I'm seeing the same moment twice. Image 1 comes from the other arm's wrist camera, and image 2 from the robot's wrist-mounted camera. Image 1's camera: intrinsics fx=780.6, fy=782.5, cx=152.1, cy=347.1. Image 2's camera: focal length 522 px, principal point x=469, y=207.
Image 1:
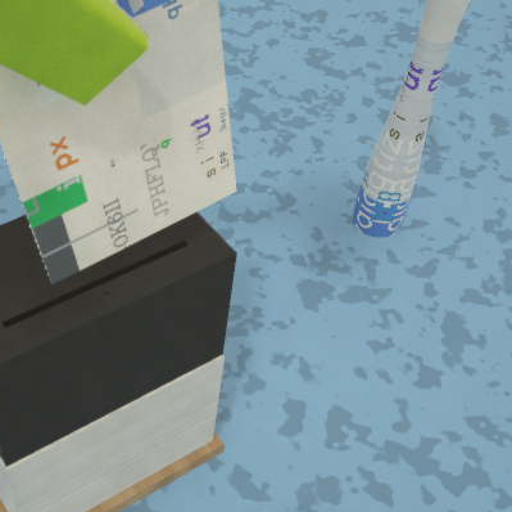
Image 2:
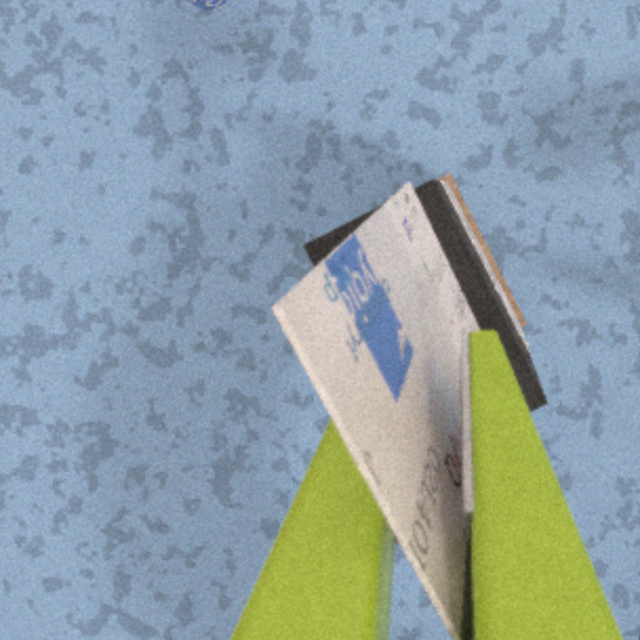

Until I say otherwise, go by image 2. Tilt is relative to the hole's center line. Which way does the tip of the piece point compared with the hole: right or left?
Right
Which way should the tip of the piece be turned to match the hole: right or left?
Left
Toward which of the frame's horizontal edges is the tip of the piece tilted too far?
Toward the top edge
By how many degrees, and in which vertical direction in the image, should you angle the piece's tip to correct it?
10° down
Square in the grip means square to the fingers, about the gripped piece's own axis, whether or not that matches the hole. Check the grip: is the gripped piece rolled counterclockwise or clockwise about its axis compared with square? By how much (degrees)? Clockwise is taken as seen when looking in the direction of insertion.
counterclockwise, 24°
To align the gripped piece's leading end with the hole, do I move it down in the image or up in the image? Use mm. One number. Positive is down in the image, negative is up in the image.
12.7
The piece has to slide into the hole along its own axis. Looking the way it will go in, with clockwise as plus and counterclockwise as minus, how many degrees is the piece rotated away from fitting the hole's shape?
+3°
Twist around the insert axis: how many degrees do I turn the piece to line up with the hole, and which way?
3°, counterclockwise
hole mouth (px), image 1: x=99, y=282
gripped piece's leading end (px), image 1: x=146, y=236
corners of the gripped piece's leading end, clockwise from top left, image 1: x=56, y=280, x=230, y=192, x=232, y=194, x=57, y=282
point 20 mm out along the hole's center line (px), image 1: x=95, y=226
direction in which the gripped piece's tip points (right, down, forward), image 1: [0.16, 0.63, 0.76]
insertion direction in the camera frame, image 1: [-0.01, 0.61, 0.79]
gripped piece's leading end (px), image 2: x=450, y=271
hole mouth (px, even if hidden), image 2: x=464, y=306
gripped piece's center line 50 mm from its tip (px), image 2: x=427, y=359
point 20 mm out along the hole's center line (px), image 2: x=463, y=324
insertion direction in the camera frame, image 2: [0.00, -0.03, 1.00]
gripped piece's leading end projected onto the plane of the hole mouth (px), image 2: x=452, y=264
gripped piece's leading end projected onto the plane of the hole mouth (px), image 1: x=146, y=269
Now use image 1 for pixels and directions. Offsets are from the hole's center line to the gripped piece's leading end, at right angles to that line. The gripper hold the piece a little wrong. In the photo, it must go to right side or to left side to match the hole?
Left side
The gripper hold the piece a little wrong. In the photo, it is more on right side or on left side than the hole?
Right side
